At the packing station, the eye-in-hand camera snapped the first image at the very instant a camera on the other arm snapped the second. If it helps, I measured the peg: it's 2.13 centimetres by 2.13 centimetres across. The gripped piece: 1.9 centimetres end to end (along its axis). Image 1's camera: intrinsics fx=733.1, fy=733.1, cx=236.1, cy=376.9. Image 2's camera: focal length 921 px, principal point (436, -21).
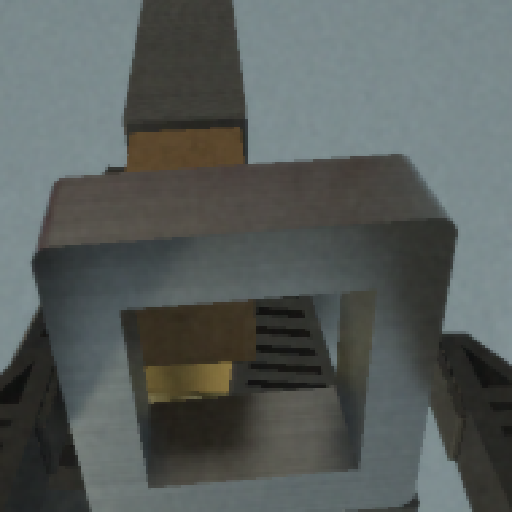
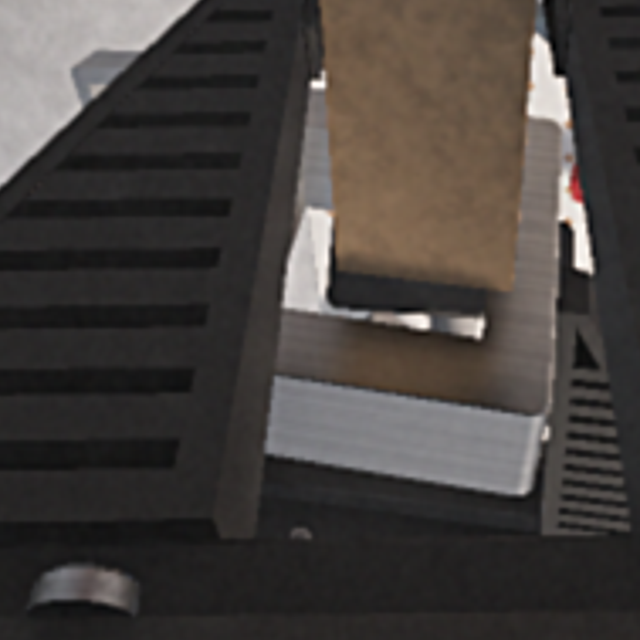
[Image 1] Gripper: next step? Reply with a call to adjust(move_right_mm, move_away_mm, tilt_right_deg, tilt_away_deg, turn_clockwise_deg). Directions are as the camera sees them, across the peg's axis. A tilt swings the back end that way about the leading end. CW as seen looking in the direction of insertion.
adjust(-7.9, 3.4, -2, 5, 0)
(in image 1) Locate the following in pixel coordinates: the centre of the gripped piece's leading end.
(239, 317)
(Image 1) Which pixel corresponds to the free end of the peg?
(188, 323)
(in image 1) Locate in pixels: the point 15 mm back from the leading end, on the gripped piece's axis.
(249, 379)
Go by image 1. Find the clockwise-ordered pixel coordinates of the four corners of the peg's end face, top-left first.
(126, 281), (241, 274), (244, 360), (140, 366)
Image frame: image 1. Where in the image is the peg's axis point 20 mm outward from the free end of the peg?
(187, 414)
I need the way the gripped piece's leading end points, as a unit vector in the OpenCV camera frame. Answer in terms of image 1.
[-0.08, -0.62, 0.78]
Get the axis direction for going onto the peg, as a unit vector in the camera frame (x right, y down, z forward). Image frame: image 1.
[-0.04, -0.68, 0.73]
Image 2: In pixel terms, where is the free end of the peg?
(436, 226)
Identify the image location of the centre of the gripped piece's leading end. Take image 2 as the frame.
(381, 219)
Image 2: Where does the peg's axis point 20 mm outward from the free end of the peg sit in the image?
(434, 327)
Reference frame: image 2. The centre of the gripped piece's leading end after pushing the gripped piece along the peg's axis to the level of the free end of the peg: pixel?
(380, 202)
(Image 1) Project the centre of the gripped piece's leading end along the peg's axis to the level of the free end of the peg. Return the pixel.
(238, 304)
